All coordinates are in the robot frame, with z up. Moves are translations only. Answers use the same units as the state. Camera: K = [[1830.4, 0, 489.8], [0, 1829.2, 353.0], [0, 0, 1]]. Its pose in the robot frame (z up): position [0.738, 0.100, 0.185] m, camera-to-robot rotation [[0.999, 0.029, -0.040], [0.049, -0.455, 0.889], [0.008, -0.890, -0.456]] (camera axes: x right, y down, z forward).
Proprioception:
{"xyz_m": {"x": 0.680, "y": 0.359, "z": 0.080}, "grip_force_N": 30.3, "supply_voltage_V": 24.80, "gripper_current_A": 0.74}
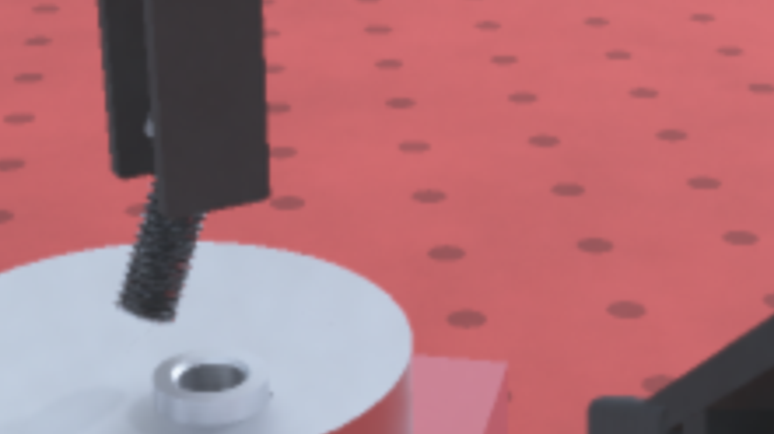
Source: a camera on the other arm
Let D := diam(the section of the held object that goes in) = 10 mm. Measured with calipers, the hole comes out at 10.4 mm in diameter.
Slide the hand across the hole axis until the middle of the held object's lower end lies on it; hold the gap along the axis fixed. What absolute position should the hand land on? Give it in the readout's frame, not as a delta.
{"x": 0.691, "y": 0.351, "z": 0.080}
